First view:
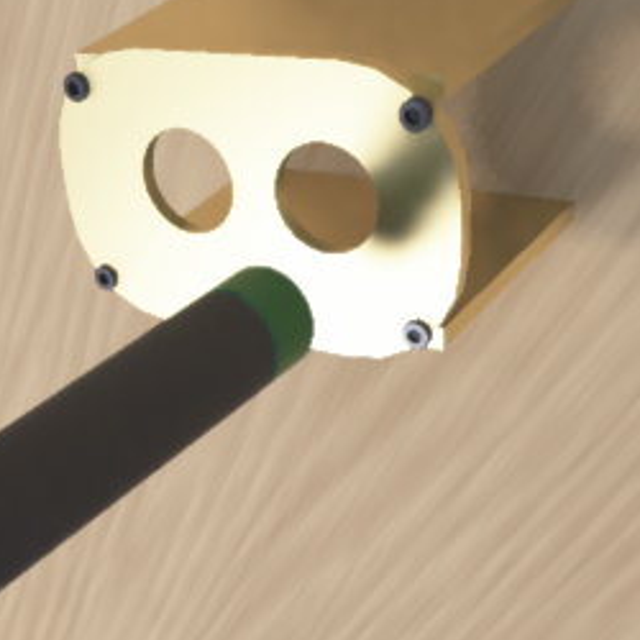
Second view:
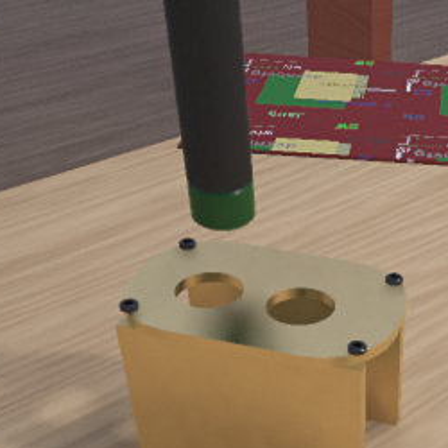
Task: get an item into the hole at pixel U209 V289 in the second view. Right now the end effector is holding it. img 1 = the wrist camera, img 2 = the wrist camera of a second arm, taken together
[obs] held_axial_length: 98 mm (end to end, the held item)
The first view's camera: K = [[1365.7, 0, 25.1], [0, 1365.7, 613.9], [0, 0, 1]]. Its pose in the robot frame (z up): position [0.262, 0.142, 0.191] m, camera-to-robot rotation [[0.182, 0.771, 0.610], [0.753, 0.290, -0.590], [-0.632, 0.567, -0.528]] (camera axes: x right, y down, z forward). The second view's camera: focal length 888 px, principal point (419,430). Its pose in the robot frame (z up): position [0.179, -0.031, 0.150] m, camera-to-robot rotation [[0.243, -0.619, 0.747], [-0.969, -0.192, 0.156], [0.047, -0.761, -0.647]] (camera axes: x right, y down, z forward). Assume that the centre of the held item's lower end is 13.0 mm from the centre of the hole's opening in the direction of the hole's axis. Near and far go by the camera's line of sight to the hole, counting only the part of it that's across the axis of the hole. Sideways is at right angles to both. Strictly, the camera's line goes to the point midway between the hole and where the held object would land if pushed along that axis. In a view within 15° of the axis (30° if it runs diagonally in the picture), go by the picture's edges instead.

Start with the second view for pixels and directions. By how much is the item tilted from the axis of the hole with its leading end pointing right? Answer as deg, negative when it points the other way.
0
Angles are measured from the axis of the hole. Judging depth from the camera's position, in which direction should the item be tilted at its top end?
Away from the camera's position
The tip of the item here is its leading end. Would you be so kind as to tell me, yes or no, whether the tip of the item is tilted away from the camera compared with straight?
Yes
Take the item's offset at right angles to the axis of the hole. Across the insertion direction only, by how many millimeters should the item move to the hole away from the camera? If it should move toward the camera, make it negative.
-9 mm
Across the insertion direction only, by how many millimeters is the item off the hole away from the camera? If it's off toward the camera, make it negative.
+9 mm
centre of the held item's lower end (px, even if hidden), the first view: (272,313)
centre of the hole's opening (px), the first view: (324,199)
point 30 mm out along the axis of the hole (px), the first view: (191,303)
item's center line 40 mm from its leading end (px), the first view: (71,457)
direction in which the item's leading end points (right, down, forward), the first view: [0.66, -0.52, 0.54]
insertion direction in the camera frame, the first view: [0.63, -0.57, 0.53]
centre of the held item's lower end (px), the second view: (224,217)
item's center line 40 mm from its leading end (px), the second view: (204,30)
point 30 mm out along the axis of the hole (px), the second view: (193,161)
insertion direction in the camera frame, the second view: [-0.05, 0.76, 0.65]
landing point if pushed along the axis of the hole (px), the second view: (229,268)
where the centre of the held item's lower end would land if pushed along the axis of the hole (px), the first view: (324,269)
